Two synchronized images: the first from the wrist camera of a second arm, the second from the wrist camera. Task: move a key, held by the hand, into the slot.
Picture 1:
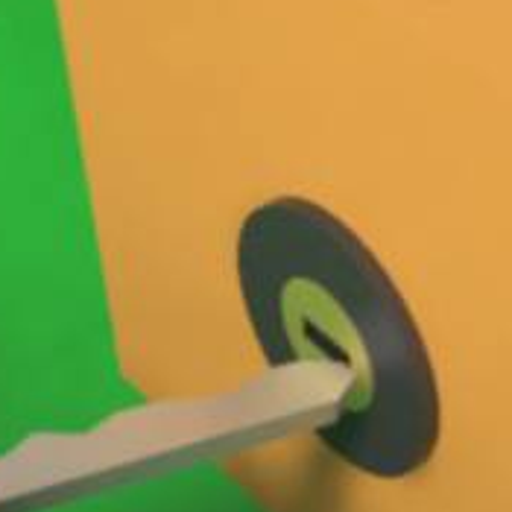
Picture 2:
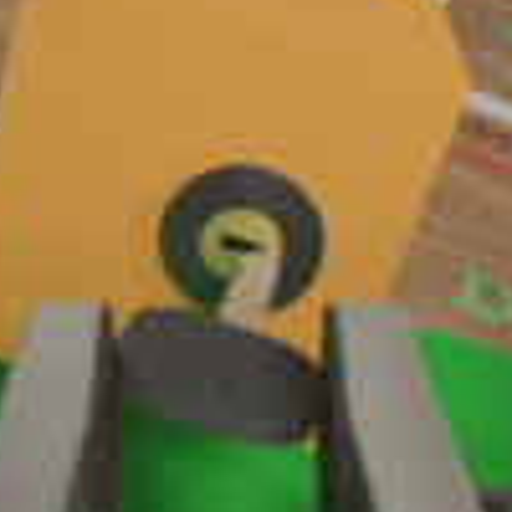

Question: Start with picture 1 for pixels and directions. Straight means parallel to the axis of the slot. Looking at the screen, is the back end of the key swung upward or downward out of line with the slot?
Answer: upward
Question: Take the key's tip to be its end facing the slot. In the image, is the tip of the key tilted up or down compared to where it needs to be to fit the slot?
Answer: down
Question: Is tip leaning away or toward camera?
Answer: away
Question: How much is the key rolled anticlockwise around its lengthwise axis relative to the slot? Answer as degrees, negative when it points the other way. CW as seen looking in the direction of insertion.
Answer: 1
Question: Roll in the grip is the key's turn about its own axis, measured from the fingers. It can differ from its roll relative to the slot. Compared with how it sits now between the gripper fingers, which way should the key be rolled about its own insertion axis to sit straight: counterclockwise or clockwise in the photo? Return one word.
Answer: counterclockwise
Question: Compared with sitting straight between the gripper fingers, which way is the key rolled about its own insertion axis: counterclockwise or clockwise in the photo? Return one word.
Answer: clockwise
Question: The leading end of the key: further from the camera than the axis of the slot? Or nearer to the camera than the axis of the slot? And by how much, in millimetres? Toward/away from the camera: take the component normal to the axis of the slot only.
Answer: Nearer, 1 mm
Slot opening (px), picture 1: (326, 345)
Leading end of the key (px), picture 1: (347, 380)
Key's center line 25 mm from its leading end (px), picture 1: (72, 460)
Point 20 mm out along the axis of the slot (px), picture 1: (128, 456)
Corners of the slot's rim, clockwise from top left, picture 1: (302, 313), (350, 354), (351, 376), (303, 336)
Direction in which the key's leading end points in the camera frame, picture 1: [0.84, -0.28, 0.46]
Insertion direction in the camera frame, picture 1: [0.78, -0.48, 0.41]
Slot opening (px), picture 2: (241, 245)
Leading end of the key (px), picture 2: (259, 260)
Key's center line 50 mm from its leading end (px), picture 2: (213, 388)
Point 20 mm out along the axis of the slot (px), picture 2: (233, 313)
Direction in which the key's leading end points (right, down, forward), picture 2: [0.13, -0.28, 0.95]
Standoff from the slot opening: 0 mm
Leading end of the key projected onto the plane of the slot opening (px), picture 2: (259, 259)
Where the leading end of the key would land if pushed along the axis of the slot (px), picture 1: (352, 377)
